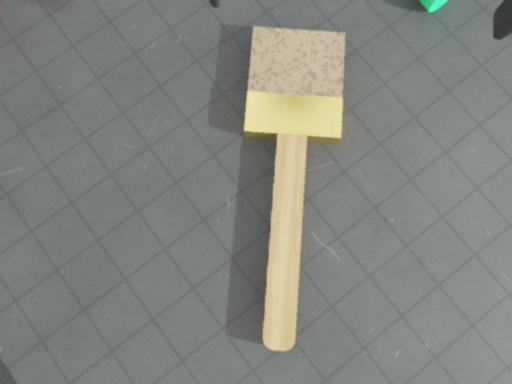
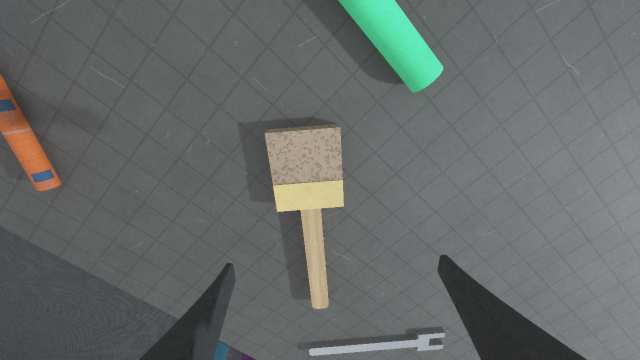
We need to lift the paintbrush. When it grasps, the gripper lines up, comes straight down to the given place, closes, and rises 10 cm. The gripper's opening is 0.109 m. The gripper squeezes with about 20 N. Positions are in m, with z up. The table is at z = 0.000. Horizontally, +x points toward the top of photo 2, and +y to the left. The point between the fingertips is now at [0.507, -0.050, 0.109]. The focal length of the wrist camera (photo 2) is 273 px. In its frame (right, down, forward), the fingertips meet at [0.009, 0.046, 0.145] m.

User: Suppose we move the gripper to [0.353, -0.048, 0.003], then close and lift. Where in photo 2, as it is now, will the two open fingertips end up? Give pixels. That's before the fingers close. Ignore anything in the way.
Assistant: [274, 307] and [371, 303]

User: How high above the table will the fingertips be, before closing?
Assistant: 0.003 m

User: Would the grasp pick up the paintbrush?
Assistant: No

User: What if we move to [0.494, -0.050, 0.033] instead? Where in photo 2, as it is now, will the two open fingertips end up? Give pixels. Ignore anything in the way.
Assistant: [260, 213] and [395, 208]

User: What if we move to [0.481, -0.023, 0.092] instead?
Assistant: [203, 283] and [377, 276]

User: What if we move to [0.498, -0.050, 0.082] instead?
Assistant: [247, 250] and [418, 243]

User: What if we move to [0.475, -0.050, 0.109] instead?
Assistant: [241, 312] and [428, 304]
